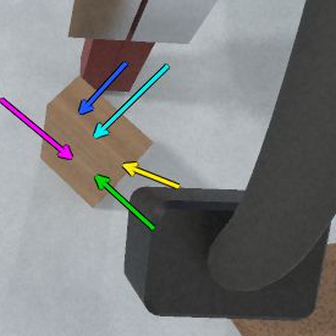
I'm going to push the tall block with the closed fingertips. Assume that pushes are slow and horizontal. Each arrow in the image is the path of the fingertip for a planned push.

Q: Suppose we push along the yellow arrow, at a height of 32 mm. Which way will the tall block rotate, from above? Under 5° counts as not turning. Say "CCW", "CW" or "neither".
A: neither
